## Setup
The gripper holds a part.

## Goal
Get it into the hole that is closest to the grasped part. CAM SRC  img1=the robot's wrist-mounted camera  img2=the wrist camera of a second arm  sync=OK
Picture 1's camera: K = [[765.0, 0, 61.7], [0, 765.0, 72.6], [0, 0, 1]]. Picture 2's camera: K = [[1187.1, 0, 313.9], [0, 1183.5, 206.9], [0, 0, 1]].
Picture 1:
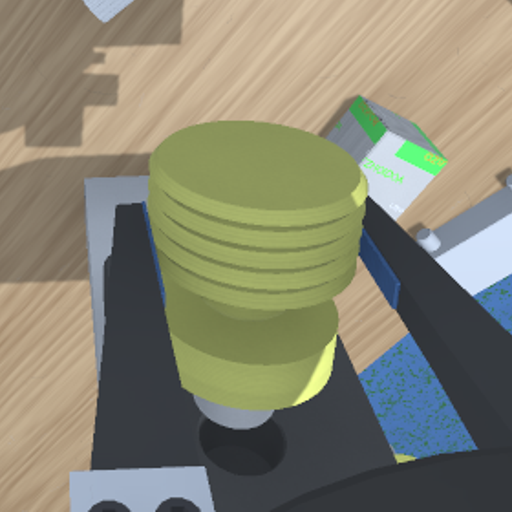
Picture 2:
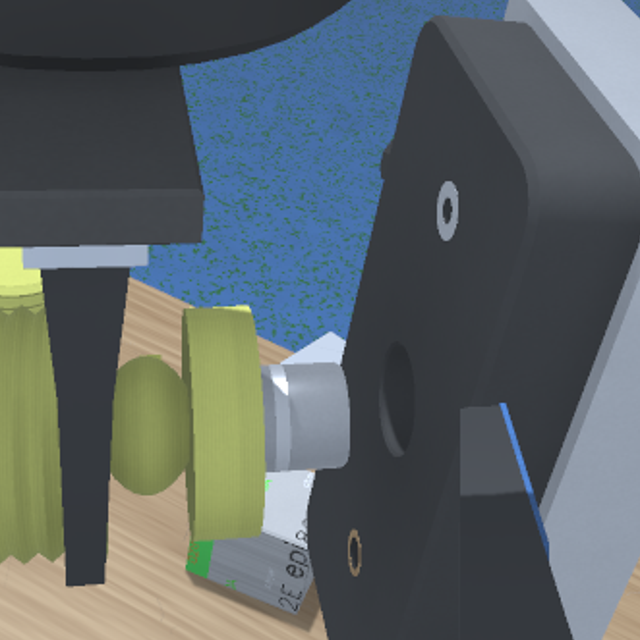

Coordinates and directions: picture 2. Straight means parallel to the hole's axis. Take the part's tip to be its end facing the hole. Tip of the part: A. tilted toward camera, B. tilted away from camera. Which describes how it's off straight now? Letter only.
A

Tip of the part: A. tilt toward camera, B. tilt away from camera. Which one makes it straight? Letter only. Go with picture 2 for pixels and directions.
B

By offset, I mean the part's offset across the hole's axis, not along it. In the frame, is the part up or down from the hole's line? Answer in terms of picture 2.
It's down from the line in the frame.

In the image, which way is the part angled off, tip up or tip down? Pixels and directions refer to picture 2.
Tip up

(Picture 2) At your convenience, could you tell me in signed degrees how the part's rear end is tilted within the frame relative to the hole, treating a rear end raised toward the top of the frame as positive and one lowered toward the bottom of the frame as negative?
-3°
